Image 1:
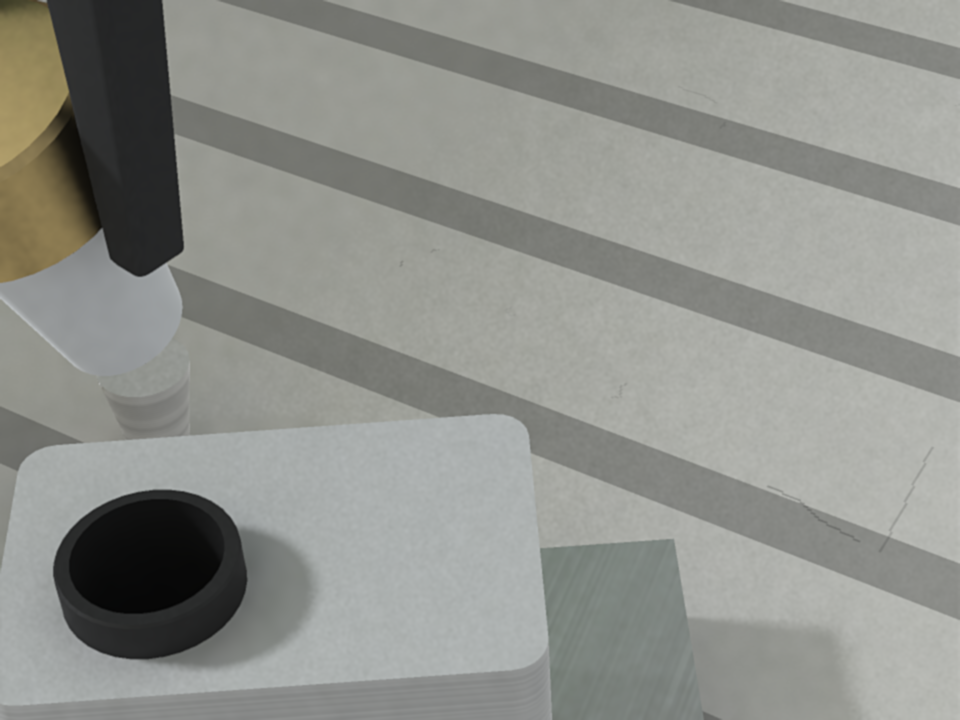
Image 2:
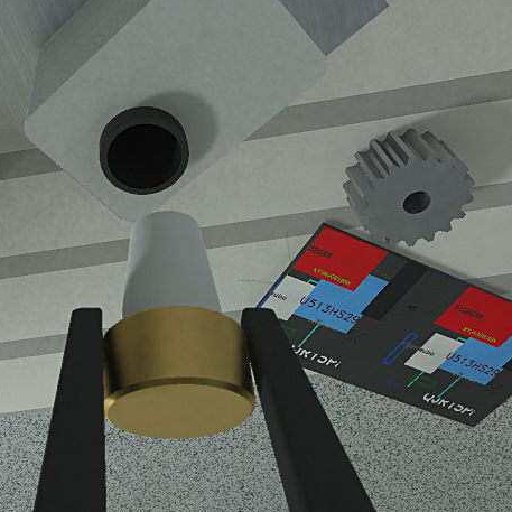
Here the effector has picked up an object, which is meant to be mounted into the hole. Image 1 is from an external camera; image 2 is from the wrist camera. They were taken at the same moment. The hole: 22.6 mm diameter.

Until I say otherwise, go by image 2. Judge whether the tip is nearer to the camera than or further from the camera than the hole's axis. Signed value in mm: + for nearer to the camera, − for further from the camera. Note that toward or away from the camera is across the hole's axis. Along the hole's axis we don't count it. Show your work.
Image 2: tip at (165, 231), hole at (144, 157)
Image 1: tip at (121, 321), hole at (146, 554)
Let g be the gap along the axis, d the offset away from image 2's camera, and s the offset to the right in image 2
s ≈ 2.6 mm
In image 2 it looks 18.8 mm out along the axis: 0.49 g + 0.87 d - 0.01 s = 18.8
In image 1 it looks 30.3 mm out along the axis: 0.7 g - 0.48 d - 0.54 s = 30.3
Solving: g = 43.4 mm, d = -2.8 mm
Answer: 2.8
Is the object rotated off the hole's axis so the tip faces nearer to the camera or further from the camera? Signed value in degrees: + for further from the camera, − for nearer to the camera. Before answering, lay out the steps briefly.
If it were straight, the object would be seen about 36° from end-on
It's seen about 54° from end-on
Its back end leans 54 - 36 = 18° further from the camera, so its tip points nearer to the camera
Answer: -18
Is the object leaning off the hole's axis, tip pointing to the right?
yes
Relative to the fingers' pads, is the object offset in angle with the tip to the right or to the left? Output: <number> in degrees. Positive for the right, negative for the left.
1
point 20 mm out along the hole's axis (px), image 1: (123, 456)
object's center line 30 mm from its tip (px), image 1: (19, 179)
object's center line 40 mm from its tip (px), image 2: (176, 386)
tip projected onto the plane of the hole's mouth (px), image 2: (151, 147)
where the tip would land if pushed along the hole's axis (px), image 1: (173, 548)
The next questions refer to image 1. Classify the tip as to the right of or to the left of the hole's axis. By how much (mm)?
right, 3.9 mm
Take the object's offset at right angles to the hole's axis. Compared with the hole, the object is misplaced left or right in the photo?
Right
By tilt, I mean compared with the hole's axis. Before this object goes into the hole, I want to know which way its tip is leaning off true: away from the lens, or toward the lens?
Away from the lens
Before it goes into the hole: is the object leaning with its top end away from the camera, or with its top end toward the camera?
toward
